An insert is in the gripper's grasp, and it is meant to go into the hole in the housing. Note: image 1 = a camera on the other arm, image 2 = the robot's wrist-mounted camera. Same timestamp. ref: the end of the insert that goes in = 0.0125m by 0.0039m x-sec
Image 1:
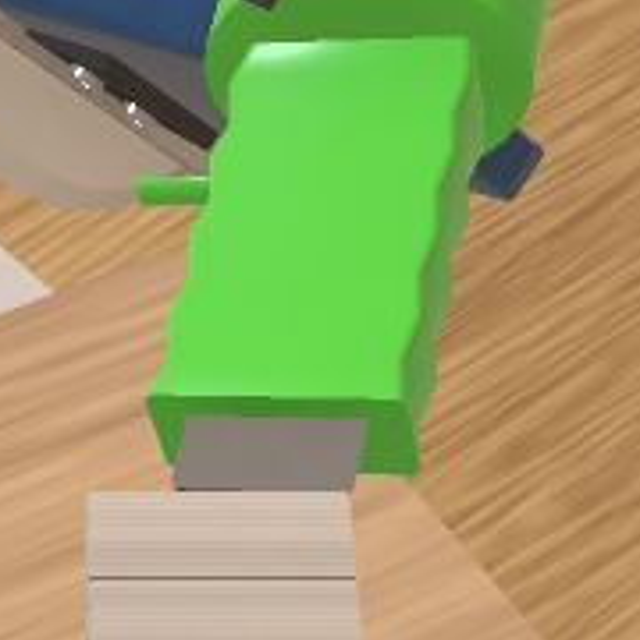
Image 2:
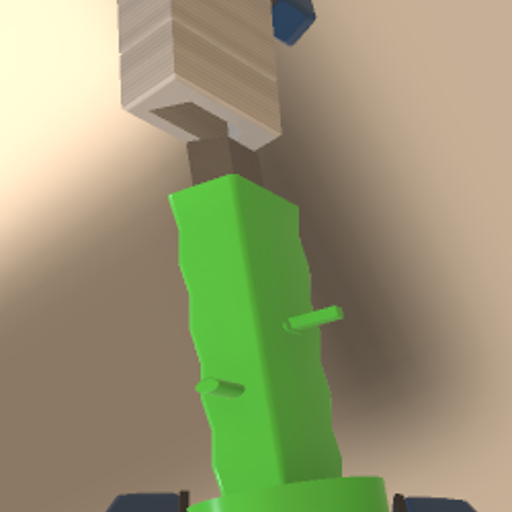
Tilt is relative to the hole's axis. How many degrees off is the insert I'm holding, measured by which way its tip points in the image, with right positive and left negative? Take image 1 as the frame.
-14°
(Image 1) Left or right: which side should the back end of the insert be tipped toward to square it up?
Left
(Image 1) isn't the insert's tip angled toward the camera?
no
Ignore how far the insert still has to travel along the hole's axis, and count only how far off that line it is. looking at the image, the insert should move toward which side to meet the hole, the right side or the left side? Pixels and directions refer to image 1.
the left side
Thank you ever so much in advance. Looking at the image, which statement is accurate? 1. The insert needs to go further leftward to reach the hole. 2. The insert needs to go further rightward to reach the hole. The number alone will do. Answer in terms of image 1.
1
